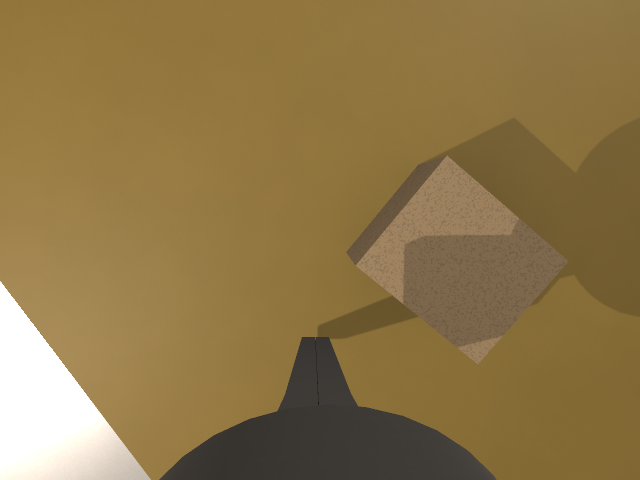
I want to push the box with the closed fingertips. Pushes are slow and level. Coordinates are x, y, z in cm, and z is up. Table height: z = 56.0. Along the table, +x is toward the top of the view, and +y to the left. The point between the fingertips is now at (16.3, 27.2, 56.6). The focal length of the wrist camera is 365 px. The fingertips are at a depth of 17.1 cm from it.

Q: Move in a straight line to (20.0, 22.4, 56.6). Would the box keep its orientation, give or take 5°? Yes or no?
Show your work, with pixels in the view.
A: The push goes from (315, 342) to (419, 264).
In the view, it goes mostly right.
The center of mass is at (445, 256). Projected to the push's height, it's at (436, 252).
The push's line passes through the center of mass.
Pushing right, through the center of mass, slides it with almost no turn.
Answer: Yes
